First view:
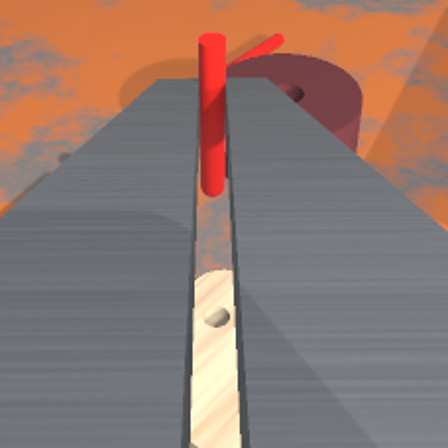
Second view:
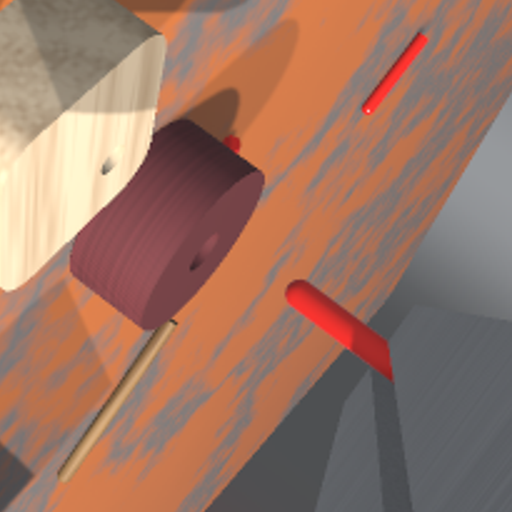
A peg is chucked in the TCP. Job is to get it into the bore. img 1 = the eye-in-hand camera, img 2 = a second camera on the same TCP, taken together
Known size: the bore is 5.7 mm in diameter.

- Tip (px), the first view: [212, 194]
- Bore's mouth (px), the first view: [216, 316]
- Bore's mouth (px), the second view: [113, 159]
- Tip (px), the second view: [288, 285]
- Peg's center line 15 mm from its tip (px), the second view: [369, 346]
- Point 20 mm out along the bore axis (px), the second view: [215, 235]
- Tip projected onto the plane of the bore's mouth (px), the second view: [114, 156]
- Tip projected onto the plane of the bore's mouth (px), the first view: [213, 316]
